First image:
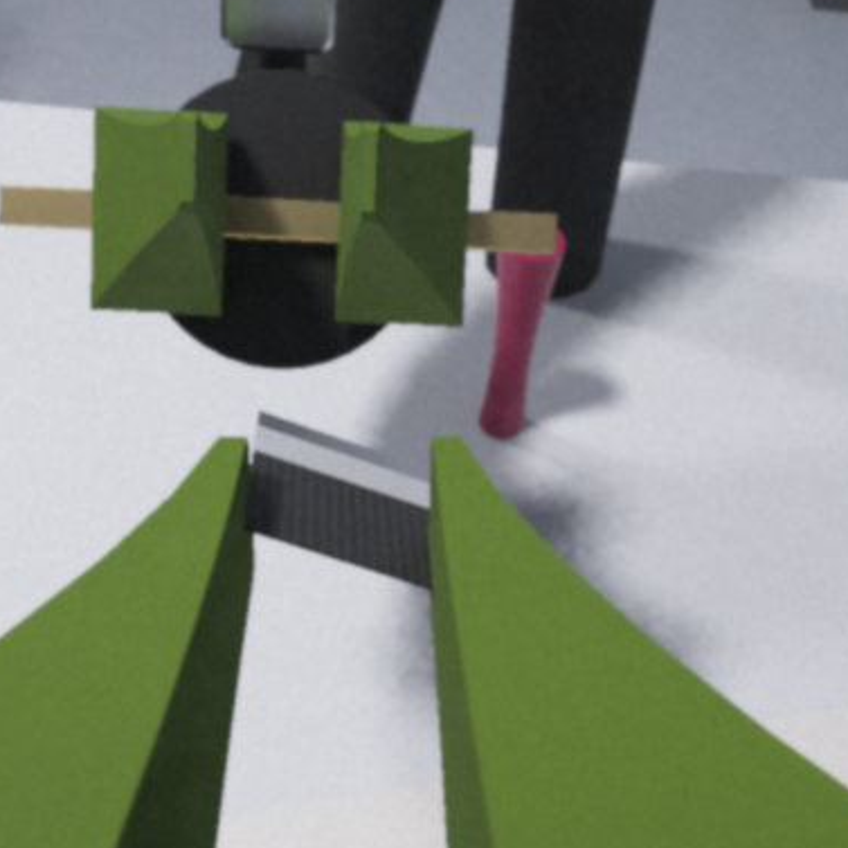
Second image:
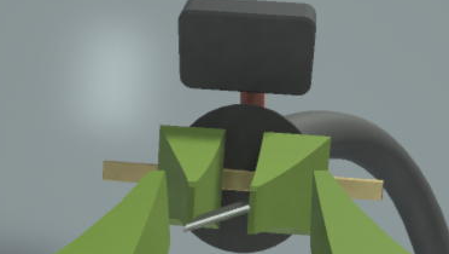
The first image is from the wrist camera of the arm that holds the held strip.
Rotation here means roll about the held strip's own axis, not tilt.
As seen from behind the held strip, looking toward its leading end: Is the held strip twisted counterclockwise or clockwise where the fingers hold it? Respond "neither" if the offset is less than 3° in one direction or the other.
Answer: clockwise

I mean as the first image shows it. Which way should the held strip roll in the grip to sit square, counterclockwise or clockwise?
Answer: counterclockwise

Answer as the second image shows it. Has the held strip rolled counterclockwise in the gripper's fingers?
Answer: yes

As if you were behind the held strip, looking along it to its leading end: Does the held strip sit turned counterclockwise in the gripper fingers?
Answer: no
